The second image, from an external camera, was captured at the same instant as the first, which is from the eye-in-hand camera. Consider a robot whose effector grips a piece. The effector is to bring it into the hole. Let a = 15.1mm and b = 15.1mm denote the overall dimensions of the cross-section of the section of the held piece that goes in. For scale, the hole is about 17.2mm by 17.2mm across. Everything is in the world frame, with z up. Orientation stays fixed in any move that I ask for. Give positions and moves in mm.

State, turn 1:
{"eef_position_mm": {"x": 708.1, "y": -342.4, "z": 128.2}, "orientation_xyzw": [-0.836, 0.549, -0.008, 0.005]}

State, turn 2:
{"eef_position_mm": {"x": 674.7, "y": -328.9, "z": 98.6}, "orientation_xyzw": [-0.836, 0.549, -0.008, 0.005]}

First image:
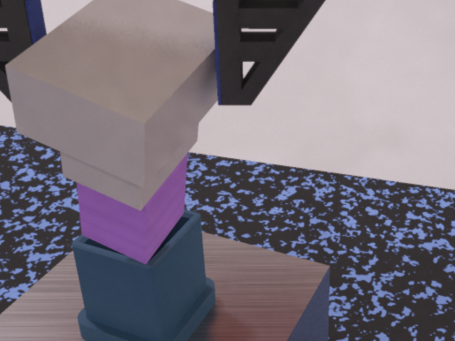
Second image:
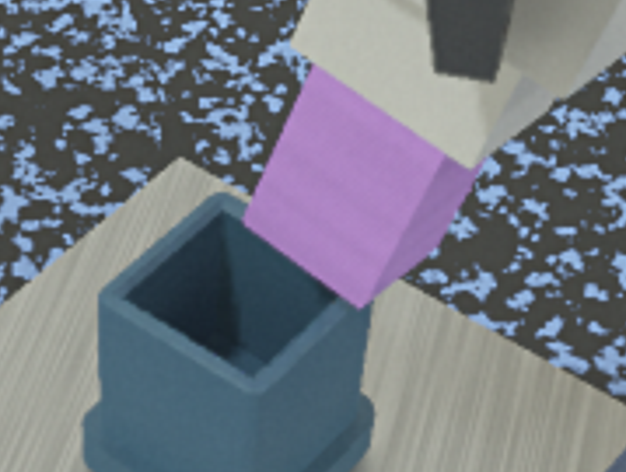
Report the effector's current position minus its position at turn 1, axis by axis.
{"x": -33.4, "y": 13.5, "z": -29.6}
